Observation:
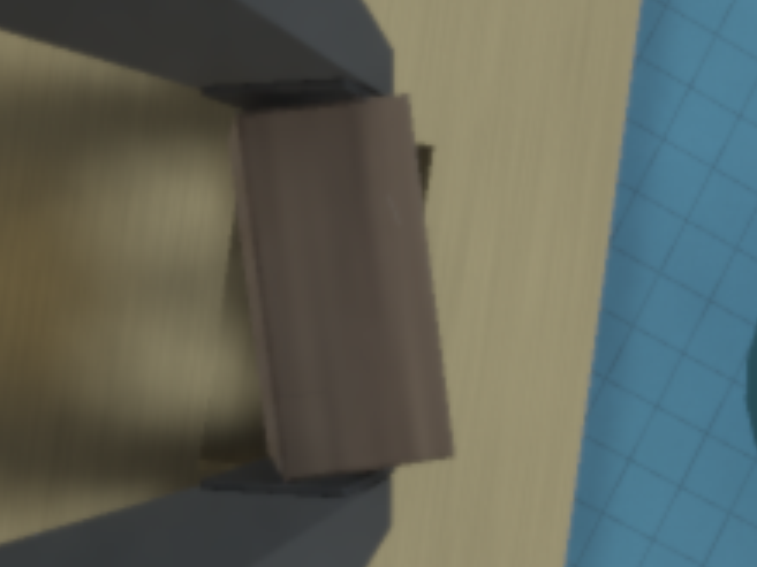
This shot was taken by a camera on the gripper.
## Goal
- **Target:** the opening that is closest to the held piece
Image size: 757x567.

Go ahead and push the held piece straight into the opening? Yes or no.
No. Twist the held piece 15° clockwise, as seen from its tail end. Shift the held piece 2.2 mm toward the bottom of the picture. Then guide it straight in.

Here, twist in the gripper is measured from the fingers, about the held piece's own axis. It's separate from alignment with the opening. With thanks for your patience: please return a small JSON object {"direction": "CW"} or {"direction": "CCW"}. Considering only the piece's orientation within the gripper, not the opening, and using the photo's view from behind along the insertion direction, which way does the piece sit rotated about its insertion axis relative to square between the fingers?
{"direction": "CCW"}

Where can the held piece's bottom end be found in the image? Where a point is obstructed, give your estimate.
(321, 287)

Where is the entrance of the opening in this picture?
(317, 306)

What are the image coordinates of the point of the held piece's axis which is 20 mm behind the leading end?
(342, 287)

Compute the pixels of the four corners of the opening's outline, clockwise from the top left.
(247, 116), (433, 145), (386, 492), (197, 470)

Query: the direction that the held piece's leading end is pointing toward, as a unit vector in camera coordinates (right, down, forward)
[-0.14, -0.01, 0.99]

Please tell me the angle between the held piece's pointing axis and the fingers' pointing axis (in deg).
27°

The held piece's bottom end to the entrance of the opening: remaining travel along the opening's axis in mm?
Can't tell exactly when looking along the axis: roughly 0 to 3 mm. A look from the side would settle it.

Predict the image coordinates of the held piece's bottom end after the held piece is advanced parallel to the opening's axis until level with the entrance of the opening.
(320, 287)

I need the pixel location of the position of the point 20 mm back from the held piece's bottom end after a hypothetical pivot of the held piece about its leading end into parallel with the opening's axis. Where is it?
(342, 287)

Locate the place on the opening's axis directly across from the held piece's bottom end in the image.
(317, 306)
